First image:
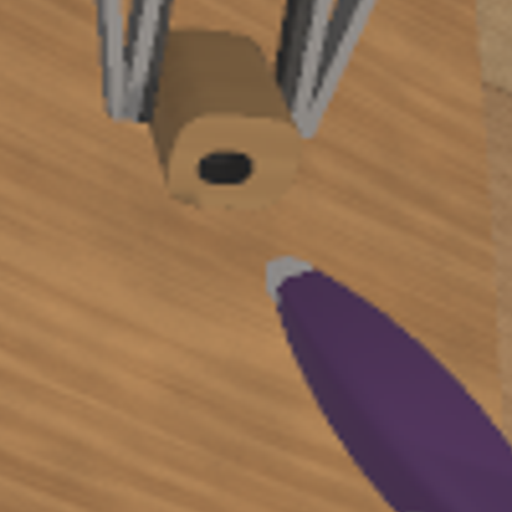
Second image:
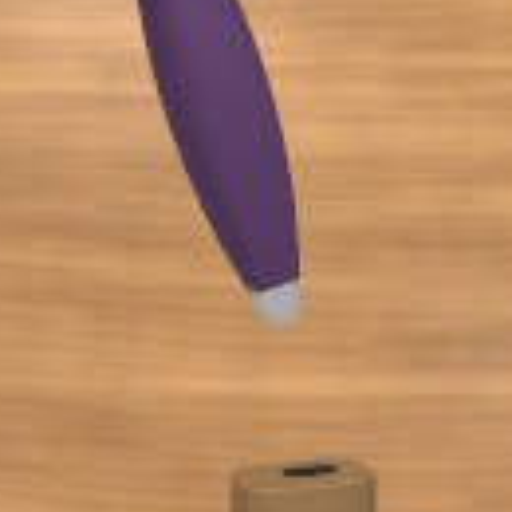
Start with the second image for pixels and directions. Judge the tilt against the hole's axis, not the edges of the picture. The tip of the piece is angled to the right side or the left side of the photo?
It is angled to the right side.
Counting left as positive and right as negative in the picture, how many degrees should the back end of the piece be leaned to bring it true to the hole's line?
-15°
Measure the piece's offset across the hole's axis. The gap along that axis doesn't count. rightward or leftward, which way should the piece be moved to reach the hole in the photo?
rightward
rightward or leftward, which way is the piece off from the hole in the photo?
leftward
